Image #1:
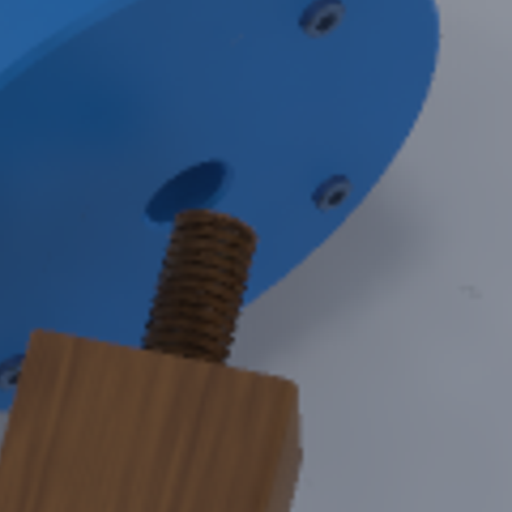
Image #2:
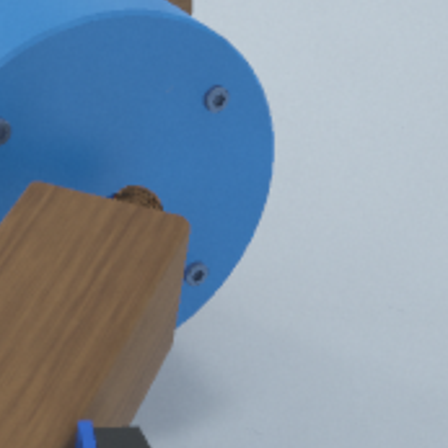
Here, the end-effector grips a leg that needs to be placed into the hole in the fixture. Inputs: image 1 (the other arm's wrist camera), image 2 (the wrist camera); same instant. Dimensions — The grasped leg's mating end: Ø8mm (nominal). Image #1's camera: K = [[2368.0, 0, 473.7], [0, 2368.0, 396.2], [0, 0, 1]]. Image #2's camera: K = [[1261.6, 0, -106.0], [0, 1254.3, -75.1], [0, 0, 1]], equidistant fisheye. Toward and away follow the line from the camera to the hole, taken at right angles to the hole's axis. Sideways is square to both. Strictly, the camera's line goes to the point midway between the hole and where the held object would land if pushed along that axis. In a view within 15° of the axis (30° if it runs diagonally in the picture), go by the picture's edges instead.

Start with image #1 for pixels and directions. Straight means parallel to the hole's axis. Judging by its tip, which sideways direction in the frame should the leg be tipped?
Left
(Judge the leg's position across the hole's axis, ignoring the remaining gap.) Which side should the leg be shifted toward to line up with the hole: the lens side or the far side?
the far side
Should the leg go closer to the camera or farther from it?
Farther
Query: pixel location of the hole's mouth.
(189, 196)
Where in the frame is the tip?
(216, 227)
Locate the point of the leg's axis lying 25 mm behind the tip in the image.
(150, 485)
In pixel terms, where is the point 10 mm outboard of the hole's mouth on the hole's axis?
(245, 276)
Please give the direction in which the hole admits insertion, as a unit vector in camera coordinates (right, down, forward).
[-0.56, -0.76, 0.33]
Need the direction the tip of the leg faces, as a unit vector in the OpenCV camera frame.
[0.19, -0.92, 0.34]
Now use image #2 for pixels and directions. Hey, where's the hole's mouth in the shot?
(118, 219)
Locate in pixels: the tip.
(138, 207)
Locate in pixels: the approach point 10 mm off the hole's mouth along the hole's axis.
(149, 249)
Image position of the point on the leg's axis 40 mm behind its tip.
(38, 366)
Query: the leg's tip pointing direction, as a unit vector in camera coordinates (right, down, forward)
[0.46, -0.31, 0.83]
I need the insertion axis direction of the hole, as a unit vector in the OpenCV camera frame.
[-0.30, -0.26, 0.92]
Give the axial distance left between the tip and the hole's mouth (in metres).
0.0072 m
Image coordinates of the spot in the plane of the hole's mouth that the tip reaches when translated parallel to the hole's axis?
(116, 186)
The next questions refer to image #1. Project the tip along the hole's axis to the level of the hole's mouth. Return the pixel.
(175, 169)
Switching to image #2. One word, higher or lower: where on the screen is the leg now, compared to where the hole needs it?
higher
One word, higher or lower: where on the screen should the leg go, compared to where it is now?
lower
